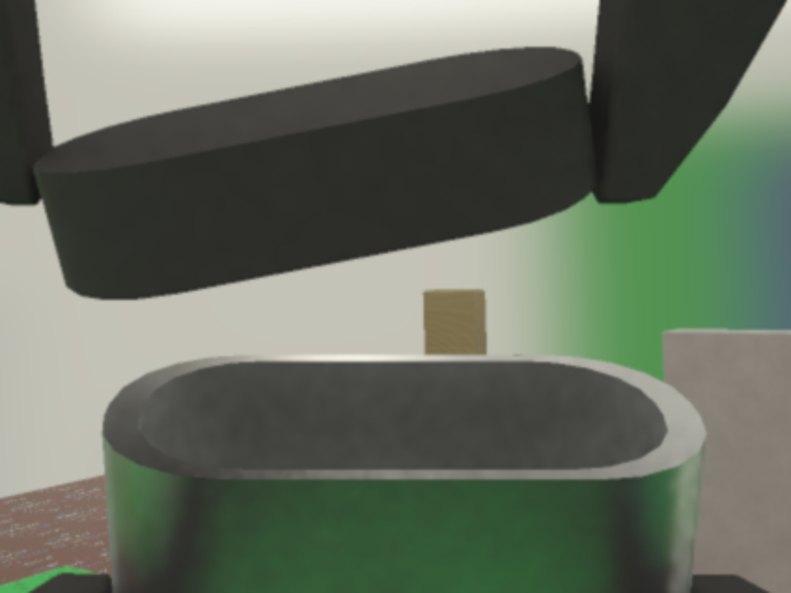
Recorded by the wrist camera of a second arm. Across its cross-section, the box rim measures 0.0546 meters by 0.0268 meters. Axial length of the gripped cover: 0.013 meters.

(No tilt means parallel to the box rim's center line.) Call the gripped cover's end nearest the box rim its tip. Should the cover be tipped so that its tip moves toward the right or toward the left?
Its tip should move toward the left.

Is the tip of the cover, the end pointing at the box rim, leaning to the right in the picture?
Yes

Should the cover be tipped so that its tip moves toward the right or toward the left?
Its tip should move toward the left.

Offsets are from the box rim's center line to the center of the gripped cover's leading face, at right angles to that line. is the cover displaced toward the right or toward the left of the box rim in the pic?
toward the left

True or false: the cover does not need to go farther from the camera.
True

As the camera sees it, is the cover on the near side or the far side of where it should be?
the far side
